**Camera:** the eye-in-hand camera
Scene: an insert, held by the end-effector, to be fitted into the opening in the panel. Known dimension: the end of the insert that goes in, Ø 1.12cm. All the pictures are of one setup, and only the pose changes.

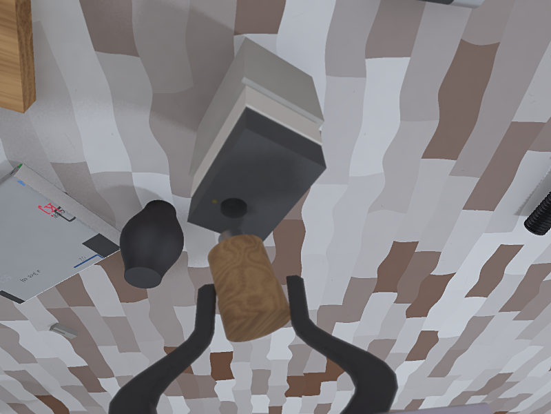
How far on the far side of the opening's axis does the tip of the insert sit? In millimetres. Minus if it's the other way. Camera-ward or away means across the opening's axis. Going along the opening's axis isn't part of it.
6.8
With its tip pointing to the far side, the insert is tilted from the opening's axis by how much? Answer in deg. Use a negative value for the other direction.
-7
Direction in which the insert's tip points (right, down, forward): [-0.33, -0.75, 0.57]

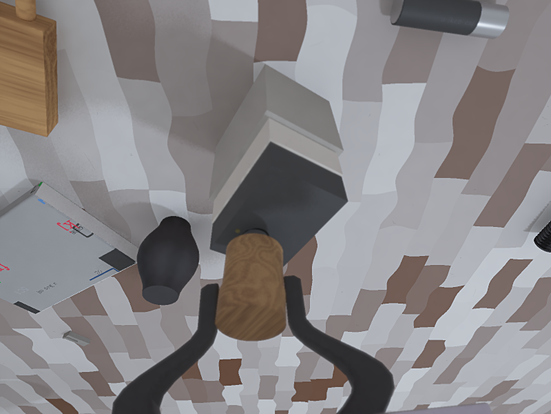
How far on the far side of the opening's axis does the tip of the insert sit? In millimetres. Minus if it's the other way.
-2.0
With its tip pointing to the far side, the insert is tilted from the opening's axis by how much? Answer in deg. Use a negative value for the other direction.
0
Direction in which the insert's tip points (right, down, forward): [0.00, -0.68, 0.73]

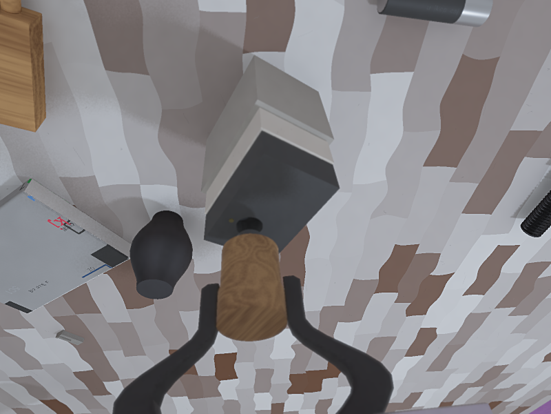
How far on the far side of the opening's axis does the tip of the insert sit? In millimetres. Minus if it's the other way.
0.0
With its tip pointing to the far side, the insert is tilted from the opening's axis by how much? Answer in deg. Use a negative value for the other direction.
0
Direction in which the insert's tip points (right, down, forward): [-0.07, -0.70, 0.71]

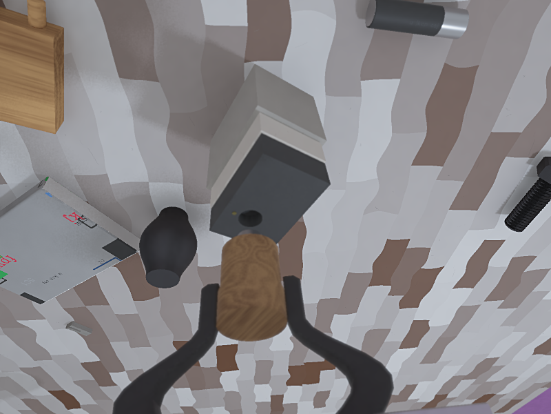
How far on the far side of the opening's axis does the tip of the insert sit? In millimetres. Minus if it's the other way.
-11.1
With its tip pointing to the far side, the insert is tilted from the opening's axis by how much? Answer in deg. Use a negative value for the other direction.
0
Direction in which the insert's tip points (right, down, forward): [-0.07, -0.70, 0.71]

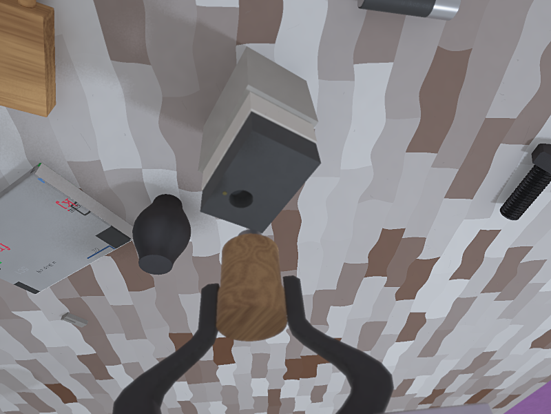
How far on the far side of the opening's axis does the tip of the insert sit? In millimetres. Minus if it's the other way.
-3.9
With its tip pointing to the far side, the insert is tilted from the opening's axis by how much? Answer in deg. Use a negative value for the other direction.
0
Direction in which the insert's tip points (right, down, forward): [-0.07, -0.70, 0.71]
